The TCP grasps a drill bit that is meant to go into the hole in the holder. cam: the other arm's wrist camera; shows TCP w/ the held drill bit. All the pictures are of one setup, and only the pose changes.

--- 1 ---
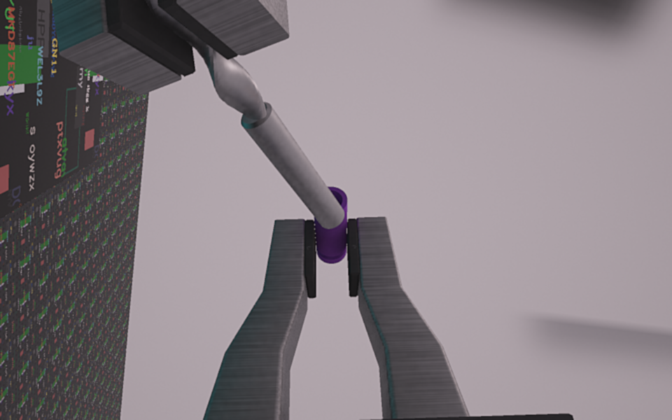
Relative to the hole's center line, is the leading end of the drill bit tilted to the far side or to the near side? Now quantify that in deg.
far side, 1.1 degrees

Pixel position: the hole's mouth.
(330, 199)

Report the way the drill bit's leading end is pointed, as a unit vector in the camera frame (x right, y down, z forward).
[0.38, 0.53, 0.76]

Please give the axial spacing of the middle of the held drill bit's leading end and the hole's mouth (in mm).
6.2 mm

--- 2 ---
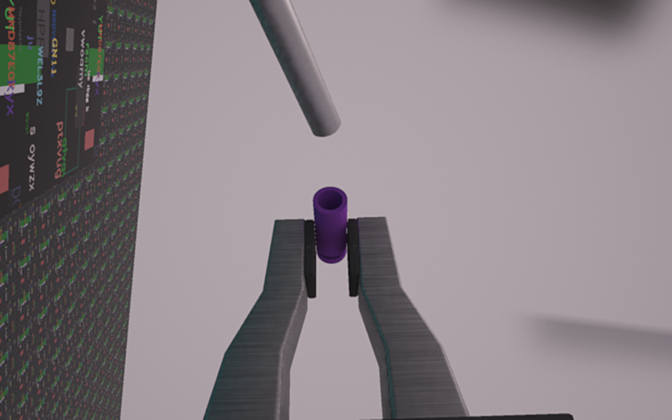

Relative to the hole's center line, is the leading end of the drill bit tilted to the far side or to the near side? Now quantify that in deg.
near side, 8.5 degrees

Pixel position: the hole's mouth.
(330, 199)

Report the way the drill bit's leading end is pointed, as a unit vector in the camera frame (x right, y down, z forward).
[0.34, 0.66, 0.67]

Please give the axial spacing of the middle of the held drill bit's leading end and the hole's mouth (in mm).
27.5 mm

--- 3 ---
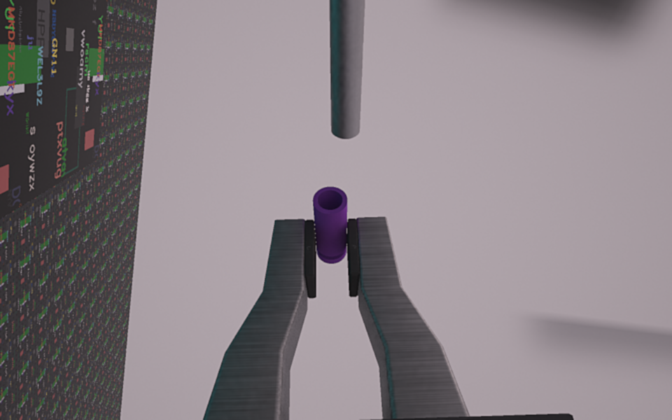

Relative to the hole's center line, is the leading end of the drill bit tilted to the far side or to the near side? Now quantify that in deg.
near side, 8.1 degrees

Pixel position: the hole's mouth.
(330, 199)

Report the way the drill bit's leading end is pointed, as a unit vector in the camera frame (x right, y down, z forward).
[0.00, 0.70, 0.71]

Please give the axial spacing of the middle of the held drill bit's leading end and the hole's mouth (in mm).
22.8 mm

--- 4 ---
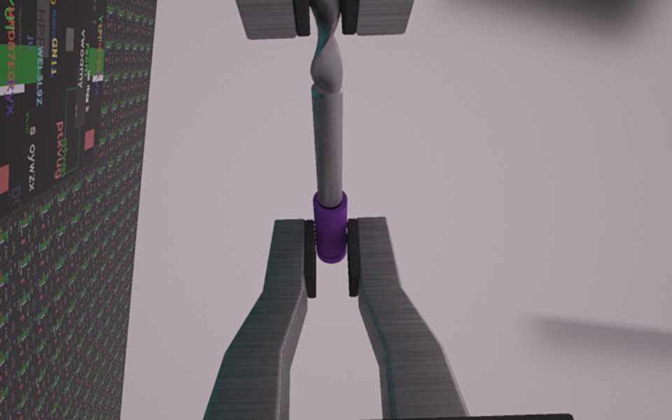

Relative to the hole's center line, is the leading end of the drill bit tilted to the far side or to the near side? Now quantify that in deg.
0.0 degrees

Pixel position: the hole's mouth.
(330, 199)

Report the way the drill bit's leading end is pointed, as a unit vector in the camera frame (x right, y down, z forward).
[0.01, 0.60, 0.80]

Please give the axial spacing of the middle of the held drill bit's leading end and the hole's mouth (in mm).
0.4 mm

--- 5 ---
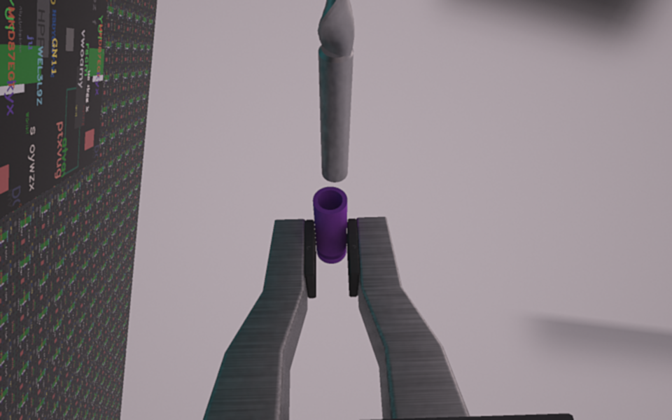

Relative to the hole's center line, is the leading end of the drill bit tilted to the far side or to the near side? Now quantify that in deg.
far side, 3.5 degrees

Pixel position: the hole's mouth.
(330, 199)

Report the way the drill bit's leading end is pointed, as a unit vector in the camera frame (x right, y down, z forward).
[-0.01, 0.55, 0.84]

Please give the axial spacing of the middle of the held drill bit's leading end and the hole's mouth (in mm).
10.1 mm

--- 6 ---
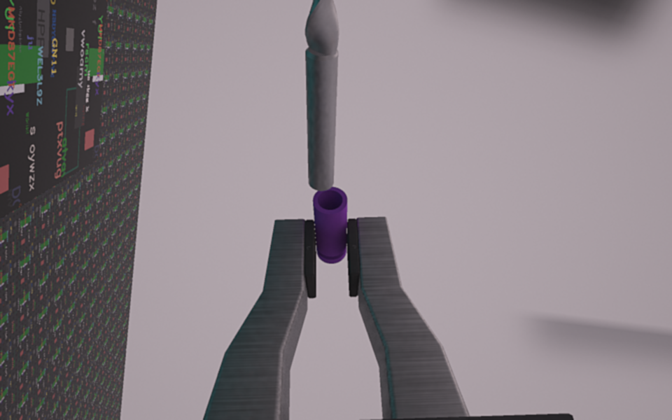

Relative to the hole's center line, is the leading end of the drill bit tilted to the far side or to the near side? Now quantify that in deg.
near side, 4.8 degrees

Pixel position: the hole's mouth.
(330, 199)

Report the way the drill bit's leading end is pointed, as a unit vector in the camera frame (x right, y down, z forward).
[-0.03, 0.66, 0.75]

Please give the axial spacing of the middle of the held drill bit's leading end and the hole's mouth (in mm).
6.7 mm

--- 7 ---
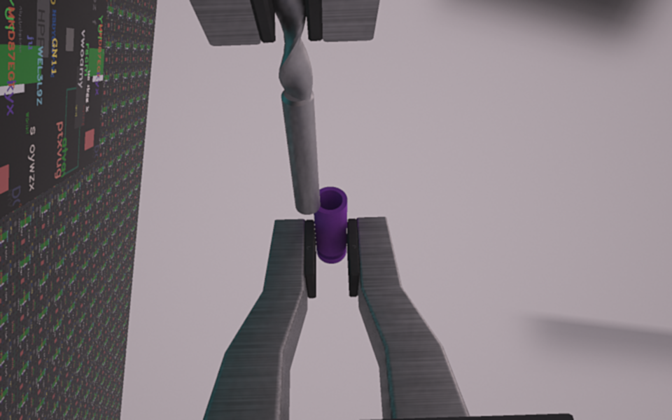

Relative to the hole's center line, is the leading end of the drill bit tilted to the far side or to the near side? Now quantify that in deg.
0.0 degrees

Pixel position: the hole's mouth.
(330, 199)

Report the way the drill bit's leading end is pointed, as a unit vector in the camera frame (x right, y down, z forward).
[0.01, 0.60, 0.80]

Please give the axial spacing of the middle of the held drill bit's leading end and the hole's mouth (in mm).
1.3 mm

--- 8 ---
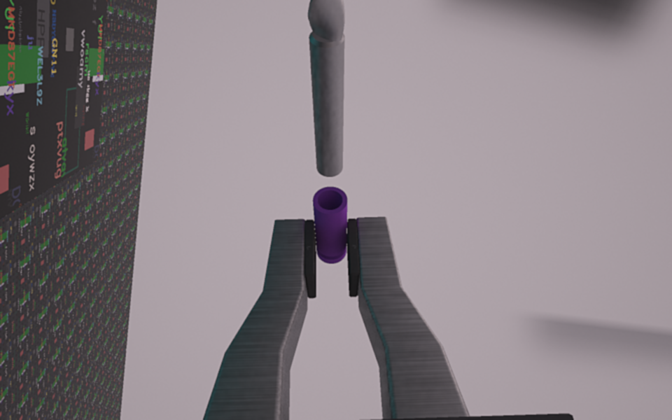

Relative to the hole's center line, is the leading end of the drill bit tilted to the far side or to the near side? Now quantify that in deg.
far side, 1.1 degrees

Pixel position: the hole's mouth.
(330, 199)

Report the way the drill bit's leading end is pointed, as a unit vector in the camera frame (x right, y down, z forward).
[0.00, 0.58, 0.81]

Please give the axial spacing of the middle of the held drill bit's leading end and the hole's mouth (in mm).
11.8 mm
